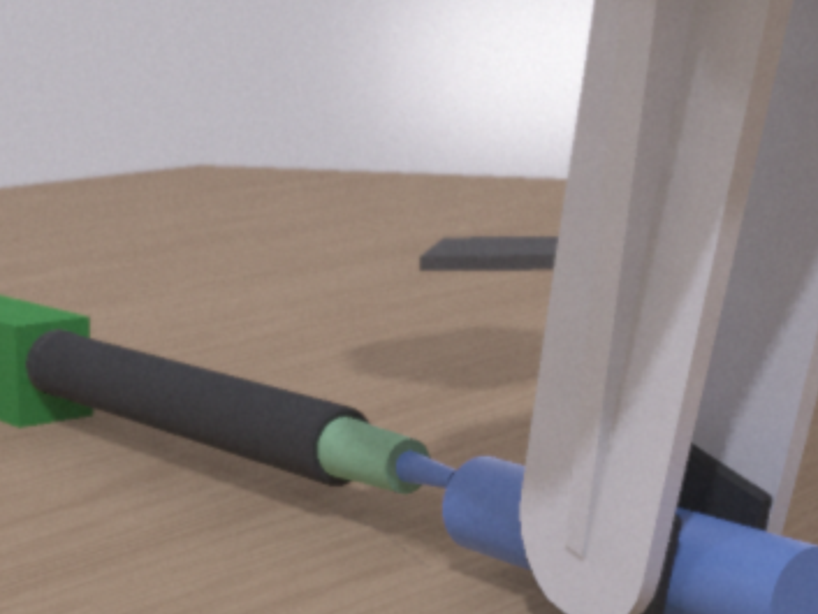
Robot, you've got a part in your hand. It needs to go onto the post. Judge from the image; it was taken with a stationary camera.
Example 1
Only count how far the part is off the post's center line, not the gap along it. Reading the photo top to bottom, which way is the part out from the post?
Toward the bottom
